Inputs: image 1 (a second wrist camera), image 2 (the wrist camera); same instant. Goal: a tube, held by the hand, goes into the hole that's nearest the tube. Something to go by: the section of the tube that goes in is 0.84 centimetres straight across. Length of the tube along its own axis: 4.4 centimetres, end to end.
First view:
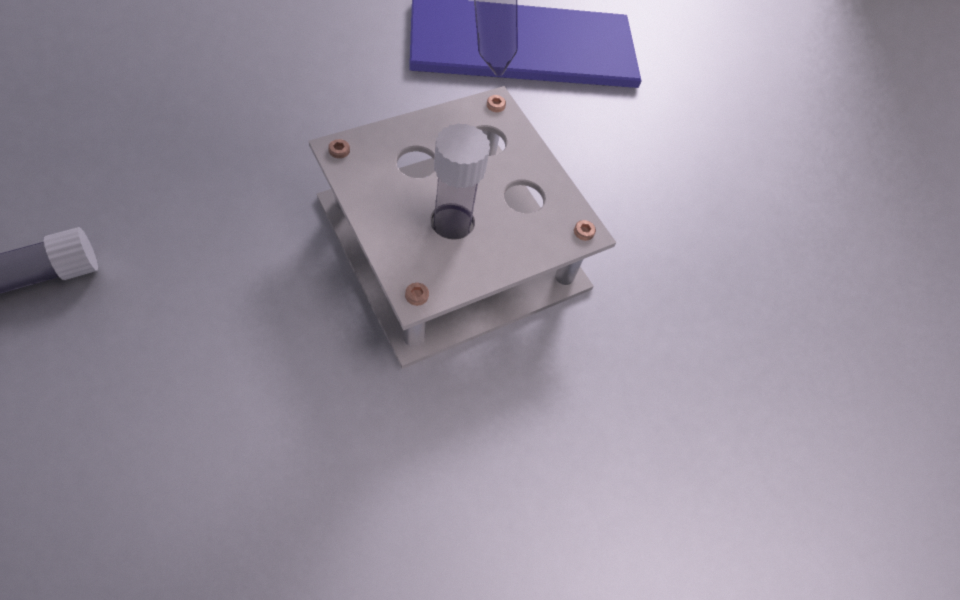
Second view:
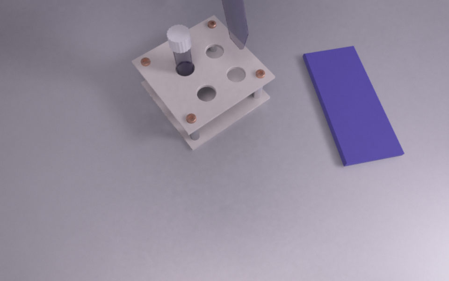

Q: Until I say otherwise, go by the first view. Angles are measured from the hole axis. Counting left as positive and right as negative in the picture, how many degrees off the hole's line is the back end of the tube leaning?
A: 9°

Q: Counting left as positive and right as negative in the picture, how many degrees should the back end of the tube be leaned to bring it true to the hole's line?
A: -9°

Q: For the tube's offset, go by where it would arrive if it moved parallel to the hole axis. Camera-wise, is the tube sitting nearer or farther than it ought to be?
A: farther

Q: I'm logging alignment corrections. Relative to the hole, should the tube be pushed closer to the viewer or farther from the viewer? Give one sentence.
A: It should be pushed closer to the viewer.

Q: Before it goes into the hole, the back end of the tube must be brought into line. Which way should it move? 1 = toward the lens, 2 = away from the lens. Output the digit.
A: 2

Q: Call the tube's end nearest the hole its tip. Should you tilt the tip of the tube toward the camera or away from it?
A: toward
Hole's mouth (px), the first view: (487, 140)
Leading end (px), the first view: (499, 72)
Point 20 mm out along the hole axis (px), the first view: (498, 75)
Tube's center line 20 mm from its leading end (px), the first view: (495, 1)
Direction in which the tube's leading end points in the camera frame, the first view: [0.06, 0.35, 0.94]
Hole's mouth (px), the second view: (236, 74)
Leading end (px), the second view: (241, 48)
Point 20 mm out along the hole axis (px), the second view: (237, 47)
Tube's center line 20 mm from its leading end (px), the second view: (234, 9)
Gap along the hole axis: 19 mm
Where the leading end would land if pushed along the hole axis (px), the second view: (239, 73)
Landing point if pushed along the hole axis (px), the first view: (487, 134)

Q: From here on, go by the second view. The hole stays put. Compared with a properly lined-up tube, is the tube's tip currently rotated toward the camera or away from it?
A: The tip is rotated 8° toward the camera.

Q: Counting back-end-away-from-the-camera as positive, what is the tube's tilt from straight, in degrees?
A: 8 degrees
